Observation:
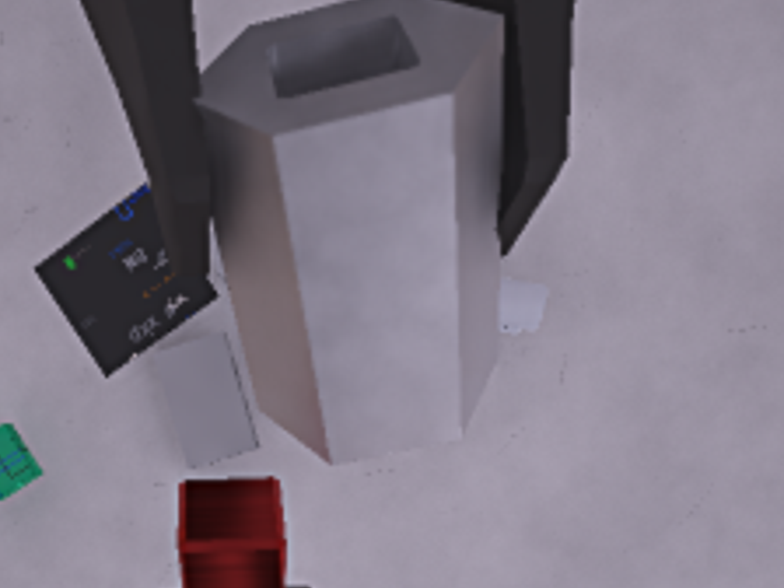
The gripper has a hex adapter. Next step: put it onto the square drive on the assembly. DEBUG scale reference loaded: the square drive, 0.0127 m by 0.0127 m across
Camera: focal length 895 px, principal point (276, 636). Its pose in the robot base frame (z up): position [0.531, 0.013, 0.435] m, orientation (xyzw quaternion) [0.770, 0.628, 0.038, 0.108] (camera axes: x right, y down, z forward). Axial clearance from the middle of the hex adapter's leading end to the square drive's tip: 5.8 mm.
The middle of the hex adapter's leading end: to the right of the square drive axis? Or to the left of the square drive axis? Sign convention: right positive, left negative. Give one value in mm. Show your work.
Leading end at (377, 386), square drive at (230, 507)
Gap along the axis ≈ 5.8 mm
Pushed straight on, it lands at (373, 423)
Its miss has a component of 139.8 px right
Scale that way ≈ 7.99 px/mm
Offset = 139.8 / 7.99 = 17.5 mm
So: 17.5

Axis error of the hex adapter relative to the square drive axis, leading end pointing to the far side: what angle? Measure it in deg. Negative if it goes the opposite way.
3

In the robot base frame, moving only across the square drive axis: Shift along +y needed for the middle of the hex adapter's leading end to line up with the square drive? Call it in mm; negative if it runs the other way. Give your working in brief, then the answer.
Move right ≈ -17.5 mm, along [0.24, 0.97, -0.05]
Move to the far side ≈ -17.0 mm, along [-0.60, 0.11, -0.79]
y: -17.5 × 0.97 + -17.0 × 0.11 = -18.8 mm
So: -18.8

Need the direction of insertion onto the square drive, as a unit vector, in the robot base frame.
[0.76, -0.21, -0.61]

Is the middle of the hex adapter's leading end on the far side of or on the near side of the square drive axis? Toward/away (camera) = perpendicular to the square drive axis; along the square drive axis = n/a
Far side

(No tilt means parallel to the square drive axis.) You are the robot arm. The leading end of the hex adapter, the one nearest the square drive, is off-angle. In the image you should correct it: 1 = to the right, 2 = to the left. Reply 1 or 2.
2

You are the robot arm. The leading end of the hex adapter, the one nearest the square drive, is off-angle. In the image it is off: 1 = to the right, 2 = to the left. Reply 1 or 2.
1

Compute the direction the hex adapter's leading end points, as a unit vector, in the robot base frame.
[0.76, -0.03, -0.65]

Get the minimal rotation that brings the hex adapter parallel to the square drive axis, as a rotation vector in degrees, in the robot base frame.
[-7, -1, -8]

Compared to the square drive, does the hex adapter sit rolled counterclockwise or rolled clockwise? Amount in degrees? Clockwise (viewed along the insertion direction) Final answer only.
Counterclockwise, 2 degrees
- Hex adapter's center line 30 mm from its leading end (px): (349, 140)
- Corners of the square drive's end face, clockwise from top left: (185, 480), (272, 476), (278, 537), (185, 541)
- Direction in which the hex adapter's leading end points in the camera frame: [0.18, 0.60, 0.78]
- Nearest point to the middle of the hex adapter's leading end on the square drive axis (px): (228, 469)
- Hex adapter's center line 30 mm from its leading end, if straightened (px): (403, 130)
